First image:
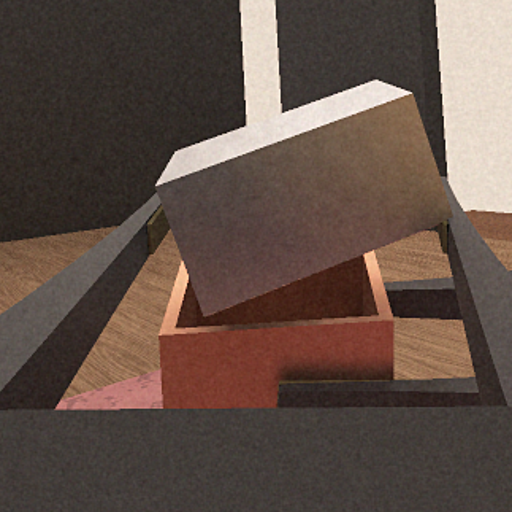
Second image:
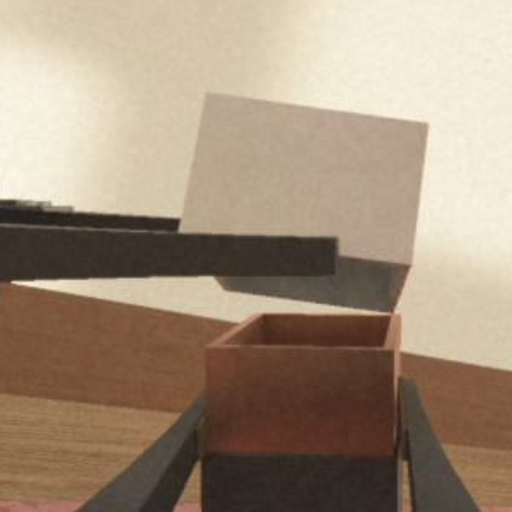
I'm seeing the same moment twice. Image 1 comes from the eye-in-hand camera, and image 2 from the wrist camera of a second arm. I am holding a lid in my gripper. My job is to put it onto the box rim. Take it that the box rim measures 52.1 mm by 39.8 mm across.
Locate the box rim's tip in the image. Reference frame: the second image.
[315, 328]

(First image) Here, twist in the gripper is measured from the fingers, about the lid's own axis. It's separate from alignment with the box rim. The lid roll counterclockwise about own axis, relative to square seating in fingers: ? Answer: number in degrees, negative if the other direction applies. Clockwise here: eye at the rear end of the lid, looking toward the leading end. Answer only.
10

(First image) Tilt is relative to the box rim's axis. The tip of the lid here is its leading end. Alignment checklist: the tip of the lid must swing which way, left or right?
left

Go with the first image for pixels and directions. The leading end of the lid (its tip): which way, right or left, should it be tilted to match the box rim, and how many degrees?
Left, 18°

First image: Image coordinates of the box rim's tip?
[279, 285]

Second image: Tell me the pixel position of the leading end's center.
[302, 280]

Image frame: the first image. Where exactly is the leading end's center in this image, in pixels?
[321, 238]

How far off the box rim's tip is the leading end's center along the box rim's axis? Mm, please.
12.6 mm

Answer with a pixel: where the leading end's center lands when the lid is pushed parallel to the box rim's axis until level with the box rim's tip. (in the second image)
[302, 335]

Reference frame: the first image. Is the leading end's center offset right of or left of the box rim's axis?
Right

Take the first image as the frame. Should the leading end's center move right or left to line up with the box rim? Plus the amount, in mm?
10.8 mm left

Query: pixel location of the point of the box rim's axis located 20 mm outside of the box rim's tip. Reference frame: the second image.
[315, 245]

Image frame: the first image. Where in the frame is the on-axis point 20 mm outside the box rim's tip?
[277, 209]

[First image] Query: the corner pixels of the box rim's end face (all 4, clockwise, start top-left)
[183, 256], [372, 247], [393, 320], [158, 335]

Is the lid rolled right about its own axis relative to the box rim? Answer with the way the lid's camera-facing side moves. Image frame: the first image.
Yes

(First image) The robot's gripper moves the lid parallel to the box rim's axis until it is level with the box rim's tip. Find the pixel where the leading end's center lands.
[322, 285]

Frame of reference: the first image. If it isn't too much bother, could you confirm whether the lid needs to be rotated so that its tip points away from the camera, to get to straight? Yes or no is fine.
Yes

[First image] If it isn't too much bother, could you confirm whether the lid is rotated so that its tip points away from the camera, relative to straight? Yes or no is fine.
No

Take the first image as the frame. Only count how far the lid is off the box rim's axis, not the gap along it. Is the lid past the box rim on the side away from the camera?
No

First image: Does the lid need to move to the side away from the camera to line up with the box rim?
Yes

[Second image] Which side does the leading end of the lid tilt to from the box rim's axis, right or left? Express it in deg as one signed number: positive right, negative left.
-9

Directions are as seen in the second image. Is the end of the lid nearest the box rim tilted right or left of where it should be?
left

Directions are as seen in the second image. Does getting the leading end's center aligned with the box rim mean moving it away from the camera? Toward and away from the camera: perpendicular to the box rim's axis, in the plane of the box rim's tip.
Yes
